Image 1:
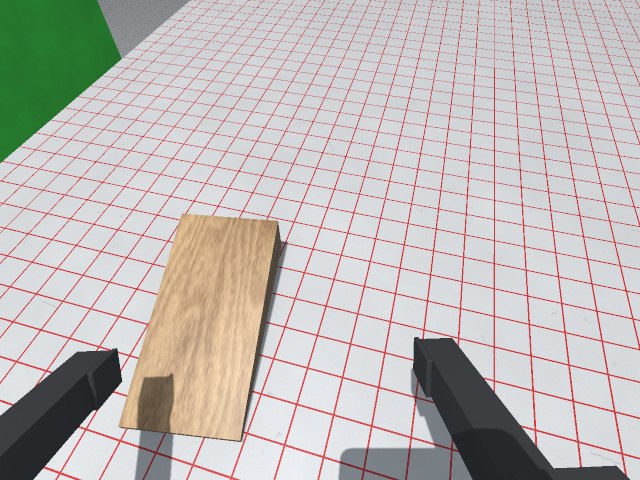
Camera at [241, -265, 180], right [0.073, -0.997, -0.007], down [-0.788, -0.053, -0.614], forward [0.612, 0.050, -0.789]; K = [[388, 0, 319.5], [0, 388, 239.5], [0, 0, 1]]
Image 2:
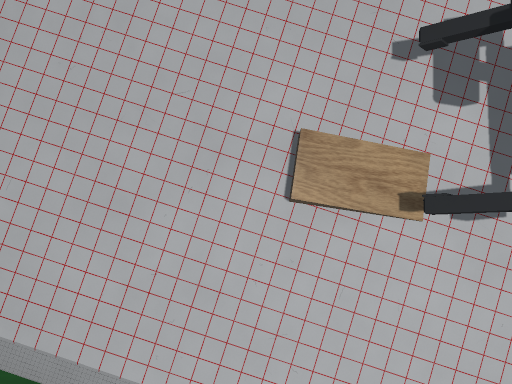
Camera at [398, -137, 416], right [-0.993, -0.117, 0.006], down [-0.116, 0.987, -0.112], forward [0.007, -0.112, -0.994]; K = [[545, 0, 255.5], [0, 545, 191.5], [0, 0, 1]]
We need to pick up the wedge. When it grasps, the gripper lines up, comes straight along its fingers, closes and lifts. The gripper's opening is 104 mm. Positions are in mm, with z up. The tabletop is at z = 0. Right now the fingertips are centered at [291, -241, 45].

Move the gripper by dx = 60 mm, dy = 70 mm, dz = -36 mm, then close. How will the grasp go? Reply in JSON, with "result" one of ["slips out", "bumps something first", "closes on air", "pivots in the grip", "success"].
{"result": "bumps something first"}
